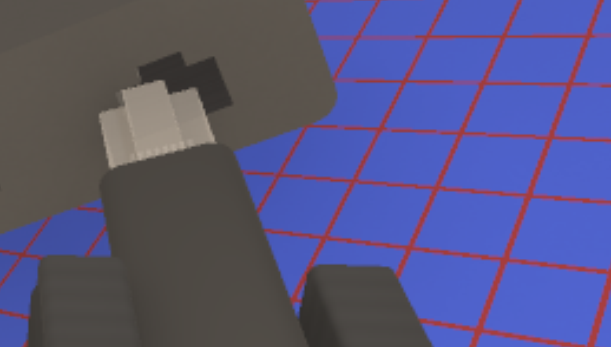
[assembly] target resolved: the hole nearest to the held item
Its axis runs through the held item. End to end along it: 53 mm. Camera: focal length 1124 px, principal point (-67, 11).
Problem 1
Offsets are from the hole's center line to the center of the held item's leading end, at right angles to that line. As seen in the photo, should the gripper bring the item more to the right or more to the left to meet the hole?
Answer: It should bring it more to the right.
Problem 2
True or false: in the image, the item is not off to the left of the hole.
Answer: False
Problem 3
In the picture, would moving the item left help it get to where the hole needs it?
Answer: No
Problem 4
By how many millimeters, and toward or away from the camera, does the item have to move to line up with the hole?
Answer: 2.0 mm toward the camera.
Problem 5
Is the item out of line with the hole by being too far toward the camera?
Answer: No
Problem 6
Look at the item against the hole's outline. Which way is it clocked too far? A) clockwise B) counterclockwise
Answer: A
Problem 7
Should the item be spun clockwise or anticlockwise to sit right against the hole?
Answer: anticlockwise
